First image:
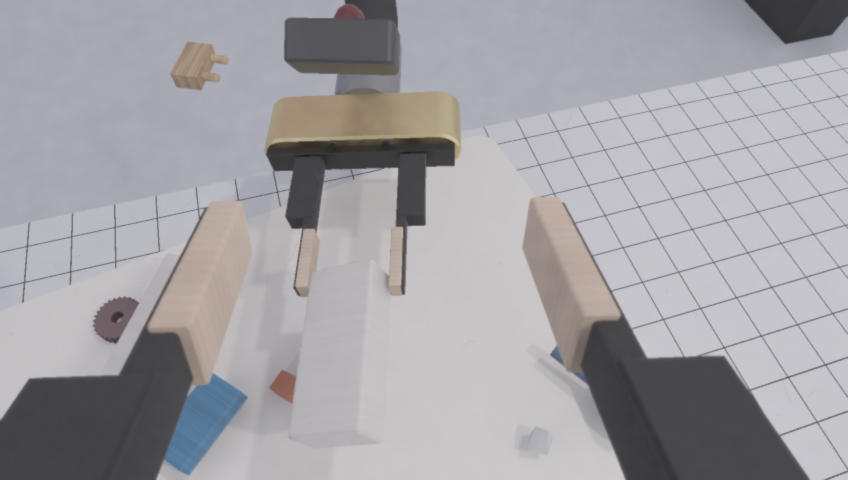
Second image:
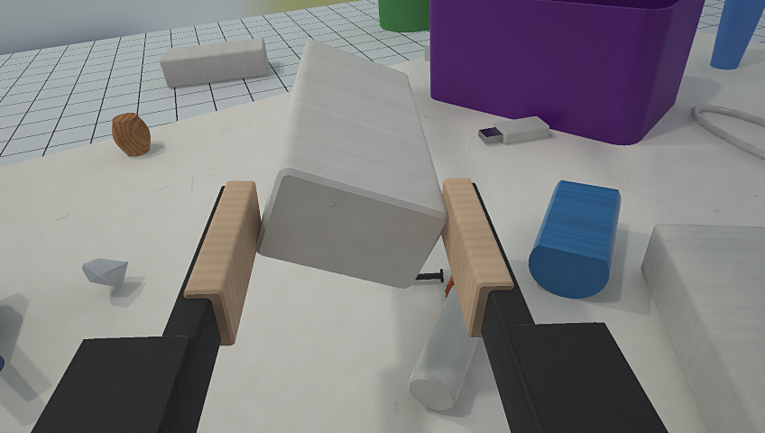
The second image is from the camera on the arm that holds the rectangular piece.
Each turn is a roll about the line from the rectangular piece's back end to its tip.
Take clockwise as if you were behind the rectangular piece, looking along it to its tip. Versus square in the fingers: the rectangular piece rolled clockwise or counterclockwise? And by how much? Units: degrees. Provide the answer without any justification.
Clockwise, 19.9°

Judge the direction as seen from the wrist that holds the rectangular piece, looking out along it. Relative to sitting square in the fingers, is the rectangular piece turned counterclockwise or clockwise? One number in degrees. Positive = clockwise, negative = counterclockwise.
19.9

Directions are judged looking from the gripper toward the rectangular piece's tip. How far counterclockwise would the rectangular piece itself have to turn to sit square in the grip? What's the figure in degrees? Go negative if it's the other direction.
19.9
